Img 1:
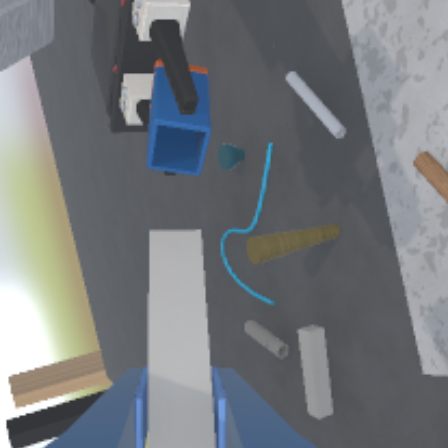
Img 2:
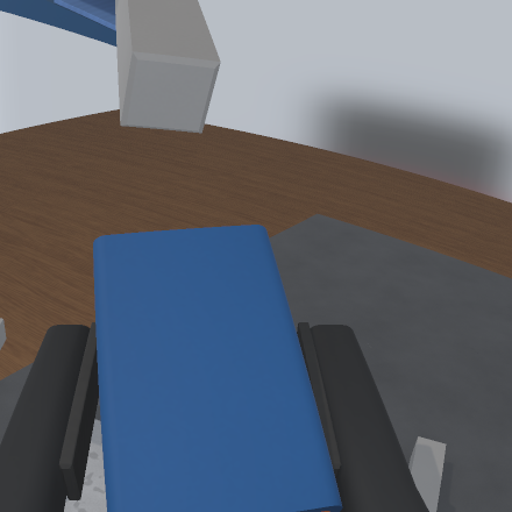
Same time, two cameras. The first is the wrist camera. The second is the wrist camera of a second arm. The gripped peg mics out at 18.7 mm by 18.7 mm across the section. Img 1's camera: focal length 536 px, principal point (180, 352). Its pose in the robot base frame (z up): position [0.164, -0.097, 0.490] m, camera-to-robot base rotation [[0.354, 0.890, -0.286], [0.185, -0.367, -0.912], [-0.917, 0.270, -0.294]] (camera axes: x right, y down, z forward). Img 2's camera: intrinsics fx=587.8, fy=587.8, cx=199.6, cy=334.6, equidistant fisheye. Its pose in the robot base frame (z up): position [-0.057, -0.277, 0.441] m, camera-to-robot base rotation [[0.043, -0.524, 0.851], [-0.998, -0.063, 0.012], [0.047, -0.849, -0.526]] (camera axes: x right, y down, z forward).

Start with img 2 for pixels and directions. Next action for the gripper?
Twist the gripped peg 10° clockwise, as seen from its rear end. Move the gripped peg 0.0039 m to the left. Then slide it straight in.
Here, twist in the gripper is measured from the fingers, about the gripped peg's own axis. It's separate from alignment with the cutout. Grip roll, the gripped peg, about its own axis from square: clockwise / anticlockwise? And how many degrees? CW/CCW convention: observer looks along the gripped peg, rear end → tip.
0°
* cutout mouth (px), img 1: (177, 149)
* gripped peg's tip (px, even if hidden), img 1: (175, 246)
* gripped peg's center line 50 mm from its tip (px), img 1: (178, 359)
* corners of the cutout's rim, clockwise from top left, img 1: (157, 124), (206, 132), (196, 172), (151, 165)
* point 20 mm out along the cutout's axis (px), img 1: (177, 180)
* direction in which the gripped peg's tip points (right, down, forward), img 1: [-0.03, -0.84, 0.54]
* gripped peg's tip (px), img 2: (169, 96)
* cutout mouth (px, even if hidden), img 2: (179, 284)
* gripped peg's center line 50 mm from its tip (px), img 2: (153, 12)
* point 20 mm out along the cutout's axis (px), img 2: (166, 197)
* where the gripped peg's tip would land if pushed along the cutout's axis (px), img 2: (204, 281)
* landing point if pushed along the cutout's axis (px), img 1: (175, 157)
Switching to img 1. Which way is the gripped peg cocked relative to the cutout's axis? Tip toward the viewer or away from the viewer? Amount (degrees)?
toward, 1°
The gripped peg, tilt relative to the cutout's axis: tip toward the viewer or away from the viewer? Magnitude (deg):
toward, 1°
